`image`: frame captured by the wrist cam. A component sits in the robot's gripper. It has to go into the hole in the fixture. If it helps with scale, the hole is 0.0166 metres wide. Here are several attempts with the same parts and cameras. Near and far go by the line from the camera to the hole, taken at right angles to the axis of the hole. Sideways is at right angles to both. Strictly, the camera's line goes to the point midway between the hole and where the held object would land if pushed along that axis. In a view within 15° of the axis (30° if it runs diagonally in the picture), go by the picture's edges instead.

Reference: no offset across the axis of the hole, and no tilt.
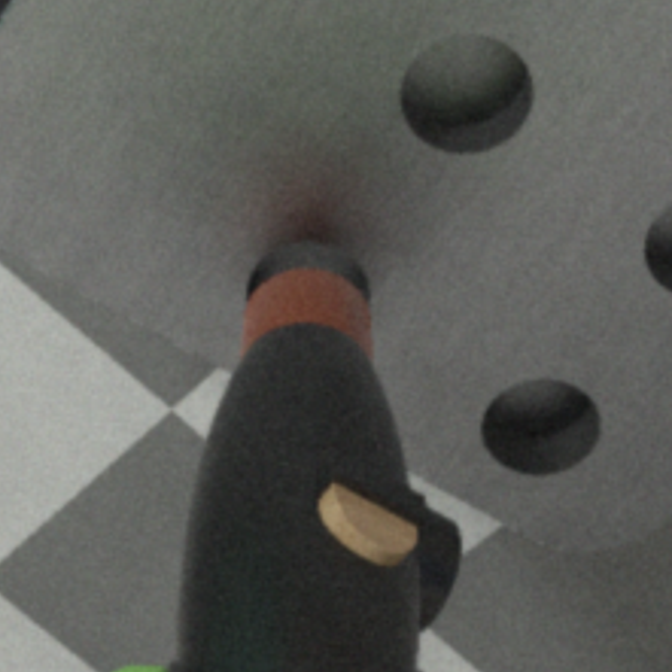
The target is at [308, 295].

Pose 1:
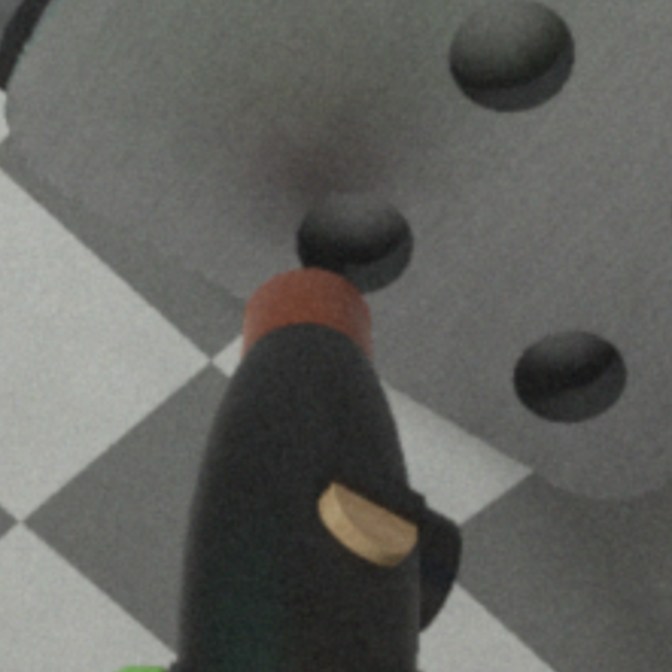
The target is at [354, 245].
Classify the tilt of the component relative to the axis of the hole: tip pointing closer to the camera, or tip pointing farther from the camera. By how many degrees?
0°

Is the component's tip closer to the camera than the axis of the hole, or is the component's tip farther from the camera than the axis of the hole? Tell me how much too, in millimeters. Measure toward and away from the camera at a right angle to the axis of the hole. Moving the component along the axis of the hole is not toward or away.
Farther, 0.6 mm
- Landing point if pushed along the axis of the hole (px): [310, 247]
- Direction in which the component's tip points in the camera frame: [0.02, -0.40, 0.92]

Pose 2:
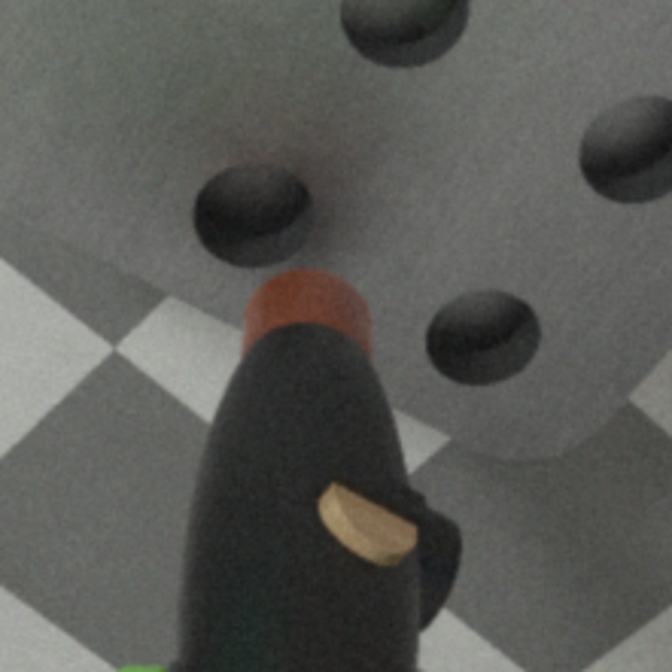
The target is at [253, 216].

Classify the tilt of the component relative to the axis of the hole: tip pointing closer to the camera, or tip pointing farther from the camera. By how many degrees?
Farther, 1°

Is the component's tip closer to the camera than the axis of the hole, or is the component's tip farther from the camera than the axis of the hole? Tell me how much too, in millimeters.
Farther, 8.6 mm
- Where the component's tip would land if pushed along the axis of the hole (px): [302, 266]
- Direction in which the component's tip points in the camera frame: [0.02, -0.40, 0.92]

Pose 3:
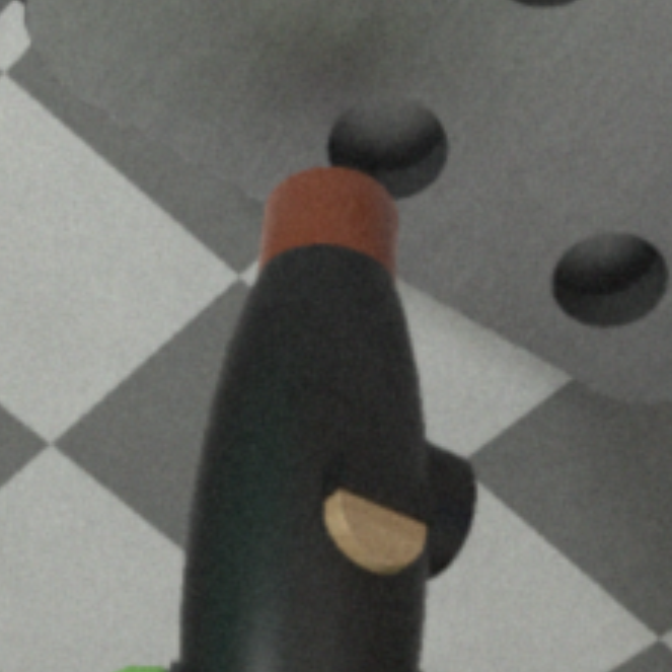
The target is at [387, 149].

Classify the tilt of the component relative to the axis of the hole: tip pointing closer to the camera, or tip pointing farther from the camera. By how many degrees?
Closer, 15°

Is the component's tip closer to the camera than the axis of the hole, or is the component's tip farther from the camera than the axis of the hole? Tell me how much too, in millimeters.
Closer, 3.5 mm
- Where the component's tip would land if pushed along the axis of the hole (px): [332, 128]
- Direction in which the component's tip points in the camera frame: [0.07, -0.65, 0.76]

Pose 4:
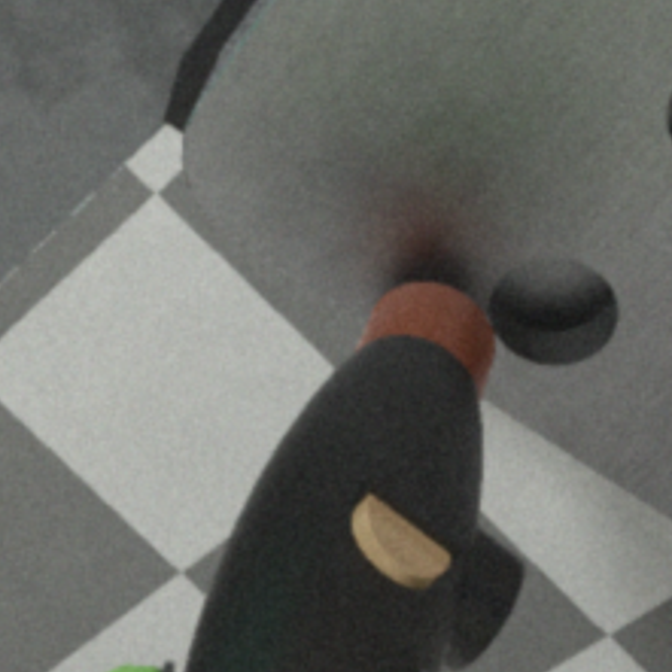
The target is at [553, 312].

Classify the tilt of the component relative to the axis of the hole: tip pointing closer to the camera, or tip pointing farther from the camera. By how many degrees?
Farther, 1°

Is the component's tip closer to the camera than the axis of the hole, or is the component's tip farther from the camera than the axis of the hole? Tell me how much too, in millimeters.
Farther, 1.3 mm
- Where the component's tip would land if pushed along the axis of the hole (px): [434, 315]
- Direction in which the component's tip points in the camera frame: [0.29, -0.37, 0.88]

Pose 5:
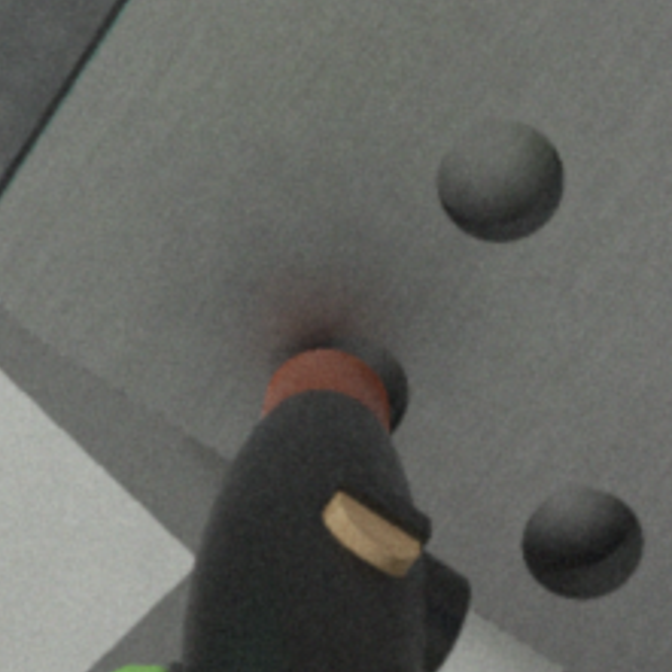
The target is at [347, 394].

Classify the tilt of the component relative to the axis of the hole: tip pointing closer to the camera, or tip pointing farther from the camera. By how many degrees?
Closer, 1°

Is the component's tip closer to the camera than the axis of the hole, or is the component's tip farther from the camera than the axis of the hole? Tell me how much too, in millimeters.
Farther, 0.1 mm
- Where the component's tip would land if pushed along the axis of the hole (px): [326, 395]
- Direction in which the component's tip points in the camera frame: [0.07, -0.19, 0.98]

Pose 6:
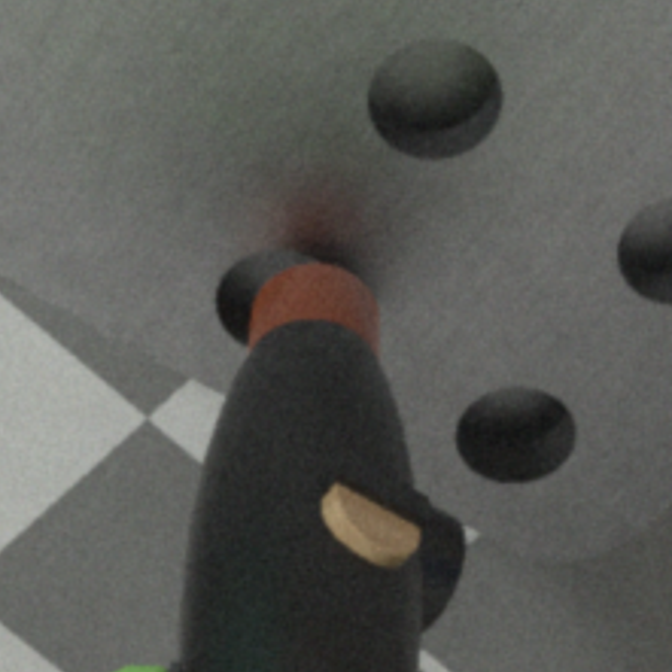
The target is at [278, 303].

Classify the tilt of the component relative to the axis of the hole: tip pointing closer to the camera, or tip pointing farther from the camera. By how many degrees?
Closer, 1°

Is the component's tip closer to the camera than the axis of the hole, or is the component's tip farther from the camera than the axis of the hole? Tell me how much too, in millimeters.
Closer, 0.6 mm
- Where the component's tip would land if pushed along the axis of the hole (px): [316, 301]
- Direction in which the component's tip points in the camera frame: [0.04, -0.41, 0.91]

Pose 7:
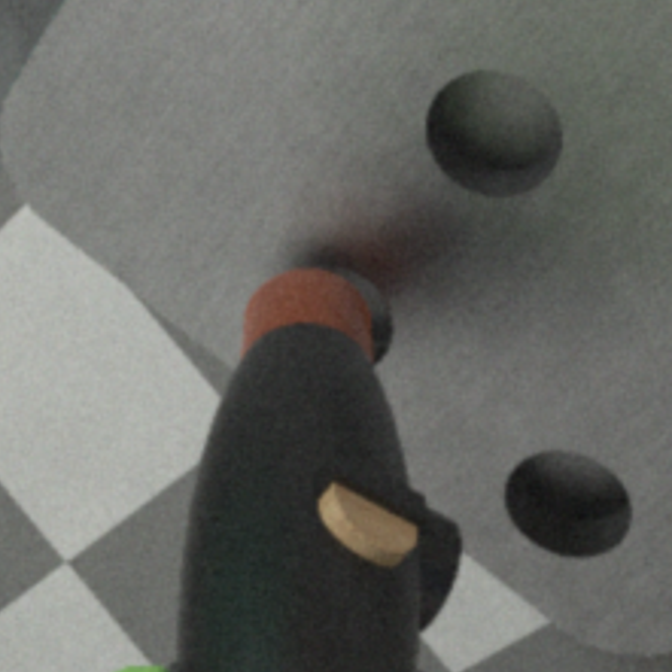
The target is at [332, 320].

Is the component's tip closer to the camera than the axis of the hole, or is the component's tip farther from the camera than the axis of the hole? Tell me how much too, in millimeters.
Closer, 0.6 mm
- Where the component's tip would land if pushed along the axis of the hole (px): [315, 306]
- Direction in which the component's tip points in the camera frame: [0.02, -0.40, 0.92]
